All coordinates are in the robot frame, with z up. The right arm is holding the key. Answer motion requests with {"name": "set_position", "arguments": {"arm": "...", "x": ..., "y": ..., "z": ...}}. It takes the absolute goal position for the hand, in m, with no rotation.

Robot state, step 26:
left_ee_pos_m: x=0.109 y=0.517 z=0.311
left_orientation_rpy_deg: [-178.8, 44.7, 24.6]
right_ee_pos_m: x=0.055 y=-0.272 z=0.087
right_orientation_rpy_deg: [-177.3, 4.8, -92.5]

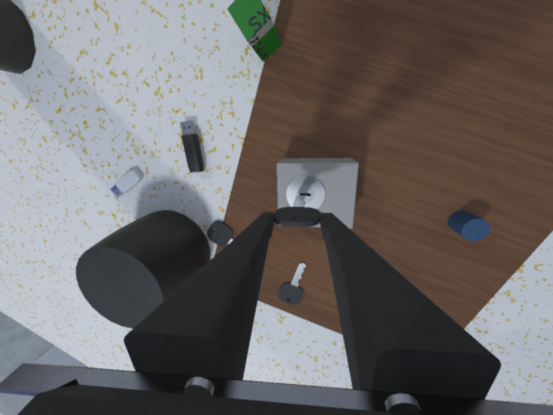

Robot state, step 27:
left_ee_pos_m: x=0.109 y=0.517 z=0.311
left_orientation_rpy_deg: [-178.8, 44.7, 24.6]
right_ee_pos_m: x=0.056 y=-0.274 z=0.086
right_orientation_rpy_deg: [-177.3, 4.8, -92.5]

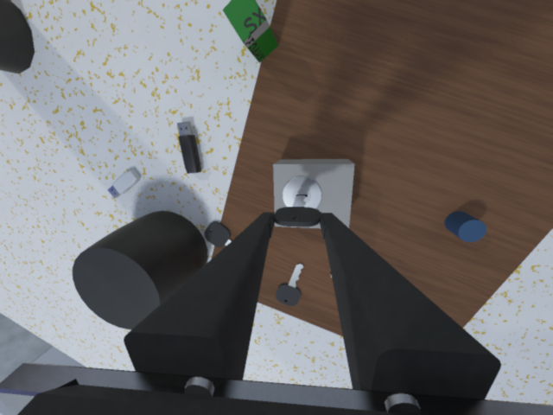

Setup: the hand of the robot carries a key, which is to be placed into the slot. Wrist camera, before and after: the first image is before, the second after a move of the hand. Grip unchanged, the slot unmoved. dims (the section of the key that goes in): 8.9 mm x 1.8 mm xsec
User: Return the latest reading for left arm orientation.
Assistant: [-178.8, 44.7, 24.6]
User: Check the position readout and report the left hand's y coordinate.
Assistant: 0.517
